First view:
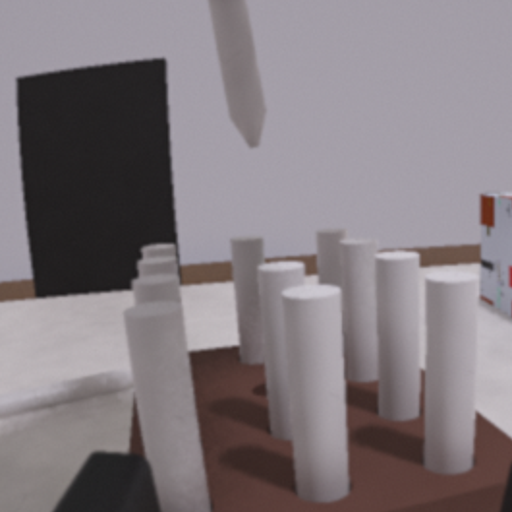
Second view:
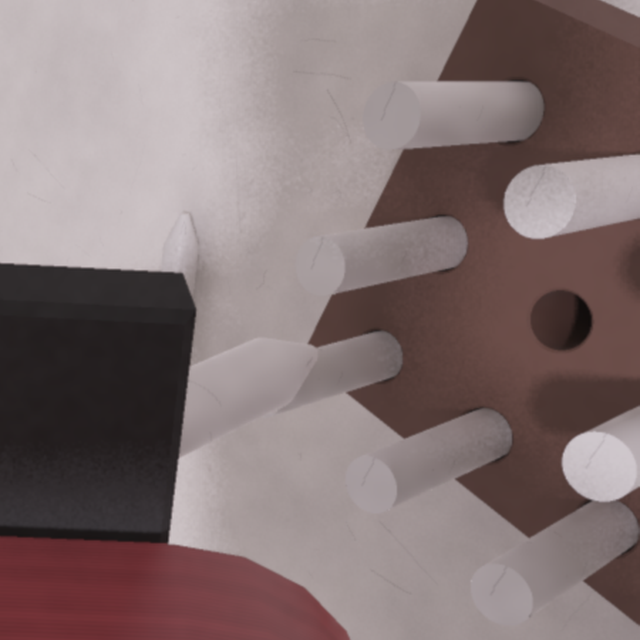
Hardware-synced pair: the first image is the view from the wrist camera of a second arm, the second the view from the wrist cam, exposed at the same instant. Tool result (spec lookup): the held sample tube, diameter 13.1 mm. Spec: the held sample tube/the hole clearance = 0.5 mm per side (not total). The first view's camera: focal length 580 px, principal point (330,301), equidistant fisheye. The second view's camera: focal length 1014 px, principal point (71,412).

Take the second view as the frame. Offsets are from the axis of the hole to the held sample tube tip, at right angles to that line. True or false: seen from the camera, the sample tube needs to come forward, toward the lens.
True

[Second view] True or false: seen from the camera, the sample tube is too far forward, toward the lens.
False

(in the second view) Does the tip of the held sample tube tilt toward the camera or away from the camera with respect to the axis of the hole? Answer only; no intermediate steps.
Toward

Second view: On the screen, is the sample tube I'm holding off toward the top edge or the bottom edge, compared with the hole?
top

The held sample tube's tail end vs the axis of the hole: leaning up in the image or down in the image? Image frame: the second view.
Down

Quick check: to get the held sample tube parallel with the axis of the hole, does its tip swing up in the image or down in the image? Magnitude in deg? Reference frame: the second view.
Down, 6.4°
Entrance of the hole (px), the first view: (271,387)
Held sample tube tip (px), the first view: (254,147)
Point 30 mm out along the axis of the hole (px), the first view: (264,306)
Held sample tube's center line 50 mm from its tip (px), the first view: (228,9)
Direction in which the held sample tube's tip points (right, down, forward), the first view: [0.17, 0.94, 0.30]
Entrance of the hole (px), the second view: (559,320)
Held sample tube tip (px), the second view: (310,353)
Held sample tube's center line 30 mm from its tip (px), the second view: (196,406)
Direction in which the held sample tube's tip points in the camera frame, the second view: [0.77, -0.33, 0.55]
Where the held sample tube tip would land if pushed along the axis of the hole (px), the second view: (528,293)
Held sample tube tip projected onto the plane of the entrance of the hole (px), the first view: (270,378)
